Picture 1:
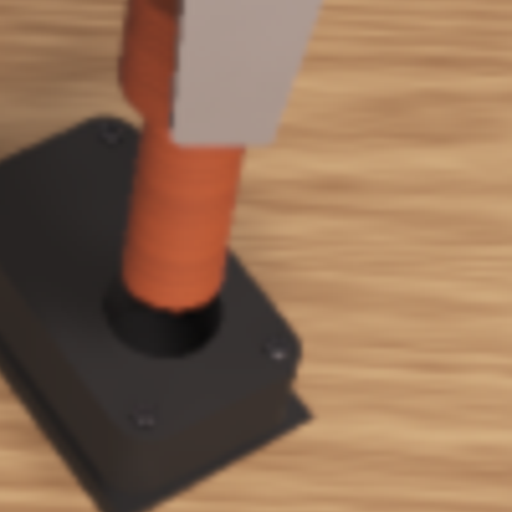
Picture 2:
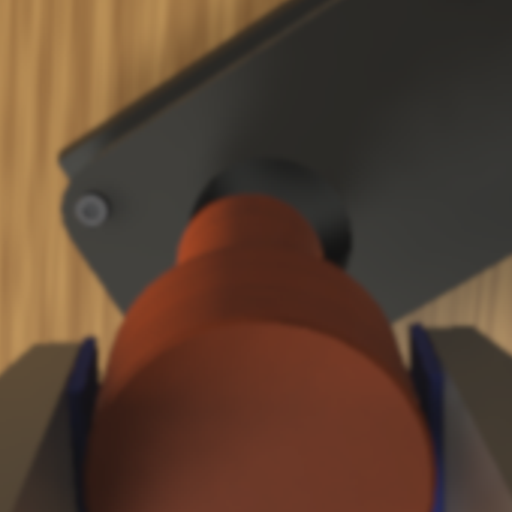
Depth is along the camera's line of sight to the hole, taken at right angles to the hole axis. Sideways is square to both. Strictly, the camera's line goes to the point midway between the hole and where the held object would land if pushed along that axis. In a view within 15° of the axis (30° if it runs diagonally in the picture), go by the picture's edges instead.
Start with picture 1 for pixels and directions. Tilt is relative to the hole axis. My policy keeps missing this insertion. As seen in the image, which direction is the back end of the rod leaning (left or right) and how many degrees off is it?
Left, 2 degrees
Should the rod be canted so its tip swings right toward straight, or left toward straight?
Left
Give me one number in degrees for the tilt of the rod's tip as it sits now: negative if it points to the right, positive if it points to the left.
-2°
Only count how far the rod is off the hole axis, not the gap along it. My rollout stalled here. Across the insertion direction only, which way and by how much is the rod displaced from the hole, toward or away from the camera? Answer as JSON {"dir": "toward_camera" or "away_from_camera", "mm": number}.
{"dir": "toward_camera", "mm": 0.8}
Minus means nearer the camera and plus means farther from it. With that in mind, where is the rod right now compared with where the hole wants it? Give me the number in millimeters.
-0.8 mm
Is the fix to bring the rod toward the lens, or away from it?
Away from the lens, 0.8 mm.
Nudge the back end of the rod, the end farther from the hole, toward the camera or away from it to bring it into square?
Toward the camera
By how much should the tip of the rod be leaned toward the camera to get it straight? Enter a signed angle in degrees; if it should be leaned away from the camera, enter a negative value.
-9°
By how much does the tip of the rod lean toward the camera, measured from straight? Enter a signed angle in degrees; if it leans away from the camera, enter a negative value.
9°
